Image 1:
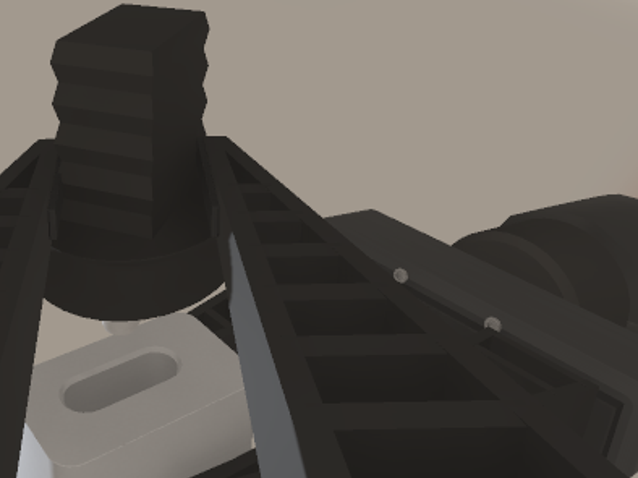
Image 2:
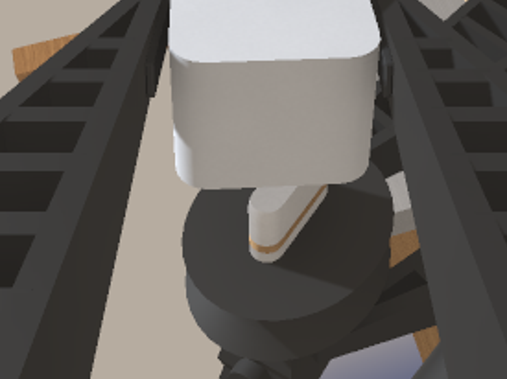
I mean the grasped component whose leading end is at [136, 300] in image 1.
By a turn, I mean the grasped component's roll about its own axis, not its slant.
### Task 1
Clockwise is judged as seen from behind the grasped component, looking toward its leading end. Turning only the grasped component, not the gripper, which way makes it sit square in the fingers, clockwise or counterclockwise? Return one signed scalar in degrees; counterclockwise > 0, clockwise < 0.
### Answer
23.2

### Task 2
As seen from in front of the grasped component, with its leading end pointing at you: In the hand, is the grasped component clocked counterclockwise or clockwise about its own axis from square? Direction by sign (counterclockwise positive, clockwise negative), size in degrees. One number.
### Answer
23.2

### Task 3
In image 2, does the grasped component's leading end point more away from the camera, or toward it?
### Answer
toward
